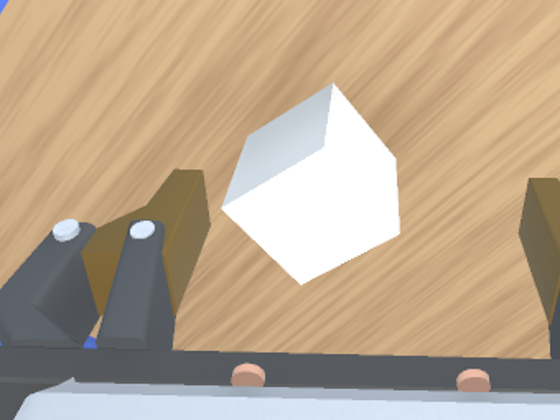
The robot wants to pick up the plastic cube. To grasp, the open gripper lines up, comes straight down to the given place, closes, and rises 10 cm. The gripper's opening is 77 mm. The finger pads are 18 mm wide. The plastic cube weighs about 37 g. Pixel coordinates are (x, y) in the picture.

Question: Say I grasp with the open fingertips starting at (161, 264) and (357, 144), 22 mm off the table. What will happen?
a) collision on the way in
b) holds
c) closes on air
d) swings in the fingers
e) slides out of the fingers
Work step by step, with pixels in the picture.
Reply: Way in: clear.
The fingers overlap it by 12 mm from their tips.
Width at the pads: 34 mm
Once gripped, the pads press on it head-on.
Weight: about 37 g
Center of mass: (317, 180), 6 mm horizontally from the middle of where it's gripped
The pads can hold that.
Answer: b
